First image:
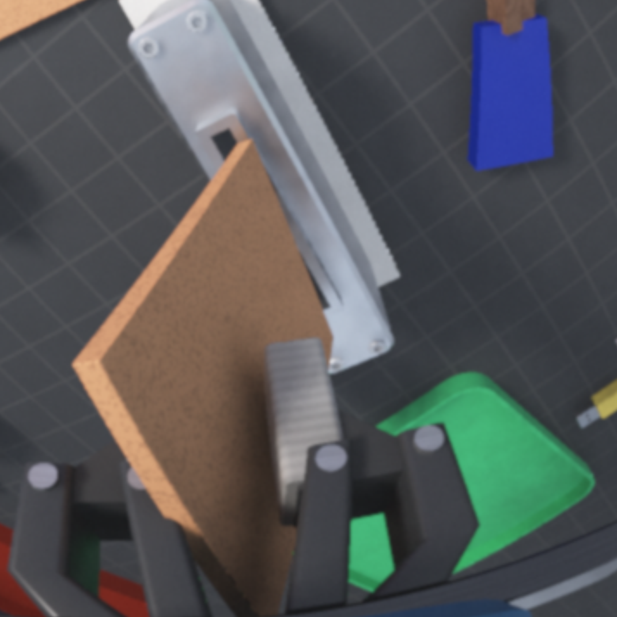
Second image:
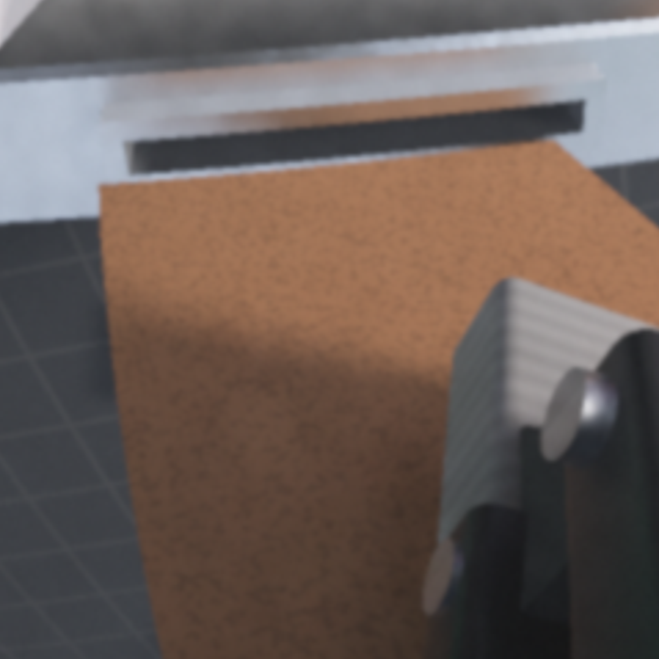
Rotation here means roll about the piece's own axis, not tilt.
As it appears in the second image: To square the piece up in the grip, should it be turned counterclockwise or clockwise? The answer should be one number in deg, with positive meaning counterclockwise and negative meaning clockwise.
-18
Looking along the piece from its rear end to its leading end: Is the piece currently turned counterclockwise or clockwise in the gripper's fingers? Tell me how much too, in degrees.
counterclockwise, 18 deg
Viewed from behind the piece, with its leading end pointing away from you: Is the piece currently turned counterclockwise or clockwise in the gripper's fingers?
counterclockwise
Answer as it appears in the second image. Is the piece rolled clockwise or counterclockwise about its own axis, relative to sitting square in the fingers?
counterclockwise
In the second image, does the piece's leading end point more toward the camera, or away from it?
away
